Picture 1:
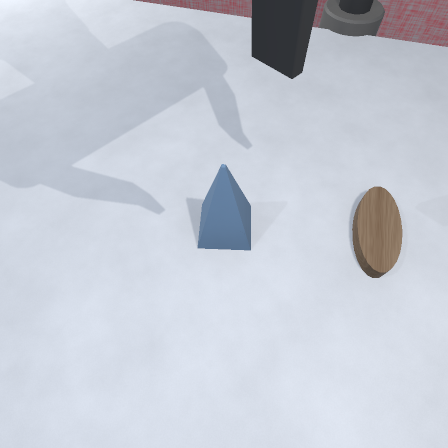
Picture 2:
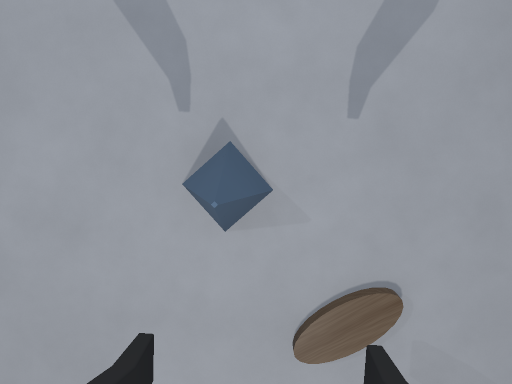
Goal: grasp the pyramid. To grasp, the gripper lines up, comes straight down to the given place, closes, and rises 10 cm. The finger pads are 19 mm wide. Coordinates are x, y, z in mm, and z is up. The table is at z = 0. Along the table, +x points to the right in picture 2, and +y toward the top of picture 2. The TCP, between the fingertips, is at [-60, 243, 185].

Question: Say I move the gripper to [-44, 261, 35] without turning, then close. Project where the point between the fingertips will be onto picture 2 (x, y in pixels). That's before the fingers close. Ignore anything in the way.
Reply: [287, 232]

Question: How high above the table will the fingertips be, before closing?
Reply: 35 mm

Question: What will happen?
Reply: A finger hits the pyramid on the way in.

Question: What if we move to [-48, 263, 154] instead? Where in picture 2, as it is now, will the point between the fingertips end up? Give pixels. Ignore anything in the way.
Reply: [287, 286]

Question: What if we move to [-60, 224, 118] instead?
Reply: [261, 335]

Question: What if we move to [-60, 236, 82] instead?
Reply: [262, 291]
